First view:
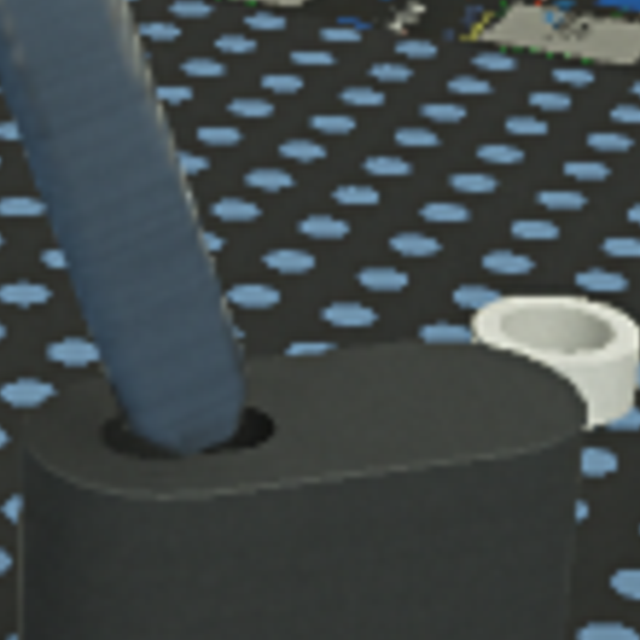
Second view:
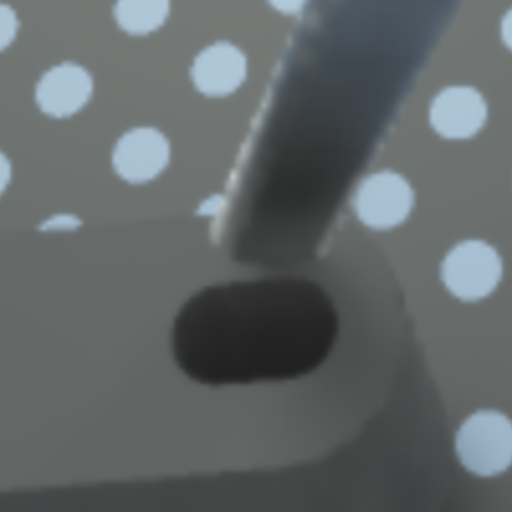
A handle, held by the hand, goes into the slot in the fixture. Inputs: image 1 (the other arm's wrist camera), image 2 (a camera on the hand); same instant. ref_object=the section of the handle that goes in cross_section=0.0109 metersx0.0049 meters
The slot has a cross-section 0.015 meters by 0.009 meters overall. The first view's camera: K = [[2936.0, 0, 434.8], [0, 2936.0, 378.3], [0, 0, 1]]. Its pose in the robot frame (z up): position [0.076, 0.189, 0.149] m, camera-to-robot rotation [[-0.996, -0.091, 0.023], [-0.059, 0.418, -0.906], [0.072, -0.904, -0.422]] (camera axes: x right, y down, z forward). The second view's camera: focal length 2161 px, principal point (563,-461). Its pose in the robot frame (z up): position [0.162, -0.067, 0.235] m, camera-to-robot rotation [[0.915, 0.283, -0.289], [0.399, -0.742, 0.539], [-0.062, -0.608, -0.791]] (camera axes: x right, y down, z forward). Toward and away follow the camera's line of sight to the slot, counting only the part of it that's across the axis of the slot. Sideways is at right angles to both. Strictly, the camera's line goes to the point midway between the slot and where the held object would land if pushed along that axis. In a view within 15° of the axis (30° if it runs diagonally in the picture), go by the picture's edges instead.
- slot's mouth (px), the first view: (187,430)
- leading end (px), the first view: (201,439)
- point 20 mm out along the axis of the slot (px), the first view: (196,204)
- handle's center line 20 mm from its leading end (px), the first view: (128,230)
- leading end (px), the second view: (264,248)
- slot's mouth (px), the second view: (254,330)
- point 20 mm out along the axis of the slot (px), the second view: (211,253)
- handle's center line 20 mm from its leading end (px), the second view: (306,160)
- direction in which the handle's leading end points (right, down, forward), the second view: [-0.28, 0.61, 0.74]
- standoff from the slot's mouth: 2 mm
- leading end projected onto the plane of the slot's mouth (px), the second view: (269,257)
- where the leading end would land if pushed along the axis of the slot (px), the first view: (200,466)

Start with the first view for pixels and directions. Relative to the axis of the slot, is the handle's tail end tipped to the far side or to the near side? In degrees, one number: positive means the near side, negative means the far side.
7.8

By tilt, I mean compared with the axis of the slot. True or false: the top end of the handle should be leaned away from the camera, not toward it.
True

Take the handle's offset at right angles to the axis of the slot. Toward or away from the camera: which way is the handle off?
Toward the camera

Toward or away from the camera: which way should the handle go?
Away from the camera

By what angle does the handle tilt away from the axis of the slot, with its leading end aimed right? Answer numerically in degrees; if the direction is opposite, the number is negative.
18.2

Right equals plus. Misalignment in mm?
1 mm

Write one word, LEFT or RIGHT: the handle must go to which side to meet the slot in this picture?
LEFT
